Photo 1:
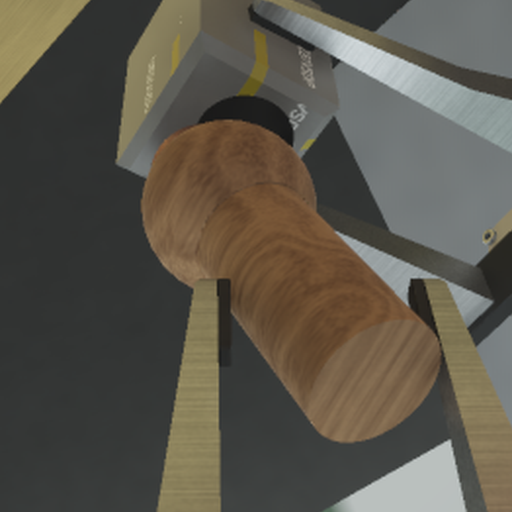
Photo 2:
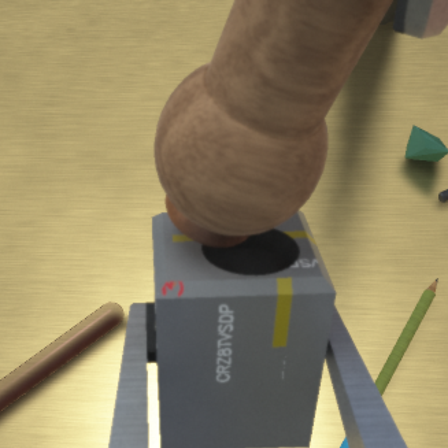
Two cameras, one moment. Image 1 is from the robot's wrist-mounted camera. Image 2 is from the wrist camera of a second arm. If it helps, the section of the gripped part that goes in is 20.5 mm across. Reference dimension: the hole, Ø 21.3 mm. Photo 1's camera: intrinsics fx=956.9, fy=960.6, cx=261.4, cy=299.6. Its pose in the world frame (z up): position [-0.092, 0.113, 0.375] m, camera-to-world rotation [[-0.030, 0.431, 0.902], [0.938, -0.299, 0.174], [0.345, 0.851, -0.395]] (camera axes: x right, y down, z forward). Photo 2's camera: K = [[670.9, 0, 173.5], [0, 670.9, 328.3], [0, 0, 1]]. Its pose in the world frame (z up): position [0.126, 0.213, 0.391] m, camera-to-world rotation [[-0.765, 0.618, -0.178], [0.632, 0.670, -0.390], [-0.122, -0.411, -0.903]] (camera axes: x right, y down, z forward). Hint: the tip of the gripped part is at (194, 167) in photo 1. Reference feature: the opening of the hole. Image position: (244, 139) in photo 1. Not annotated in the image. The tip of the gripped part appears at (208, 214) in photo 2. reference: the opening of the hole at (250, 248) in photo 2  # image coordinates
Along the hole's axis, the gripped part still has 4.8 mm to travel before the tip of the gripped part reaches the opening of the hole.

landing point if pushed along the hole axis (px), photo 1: (194, 154)
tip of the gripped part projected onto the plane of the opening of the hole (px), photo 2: (207, 233)

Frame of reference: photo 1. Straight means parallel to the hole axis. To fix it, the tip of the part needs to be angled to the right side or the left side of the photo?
It needs to be angled to the right side.

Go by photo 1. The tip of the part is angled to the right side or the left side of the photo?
It is angled to the left side.
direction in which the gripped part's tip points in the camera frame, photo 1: [-0.42, -0.54, 0.73]

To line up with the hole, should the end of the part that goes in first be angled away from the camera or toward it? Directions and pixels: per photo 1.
toward

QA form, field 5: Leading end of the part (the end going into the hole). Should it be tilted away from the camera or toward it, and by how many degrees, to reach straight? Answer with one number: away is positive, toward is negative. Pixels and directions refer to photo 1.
-7°
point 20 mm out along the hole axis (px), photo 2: (256, 161)
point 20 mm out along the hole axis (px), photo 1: (247, 196)

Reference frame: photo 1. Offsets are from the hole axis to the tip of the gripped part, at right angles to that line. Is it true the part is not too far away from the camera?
No
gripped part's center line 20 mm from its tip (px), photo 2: (242, 143)
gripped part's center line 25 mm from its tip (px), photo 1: (242, 224)

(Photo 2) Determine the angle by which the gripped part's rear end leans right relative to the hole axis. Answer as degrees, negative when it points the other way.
19

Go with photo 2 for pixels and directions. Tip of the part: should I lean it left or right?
Right.
